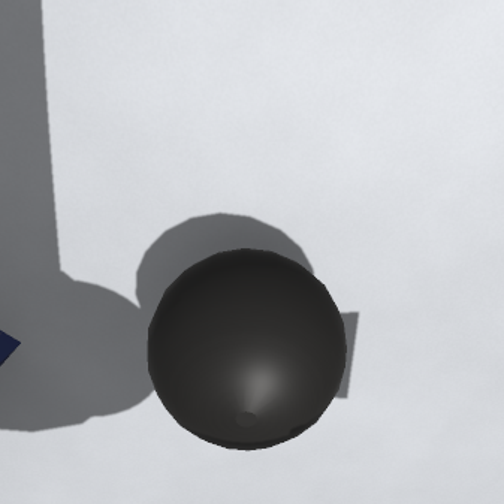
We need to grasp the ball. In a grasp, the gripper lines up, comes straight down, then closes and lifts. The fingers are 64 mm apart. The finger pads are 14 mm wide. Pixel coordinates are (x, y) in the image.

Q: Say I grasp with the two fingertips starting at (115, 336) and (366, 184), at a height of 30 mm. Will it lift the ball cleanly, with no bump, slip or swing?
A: No
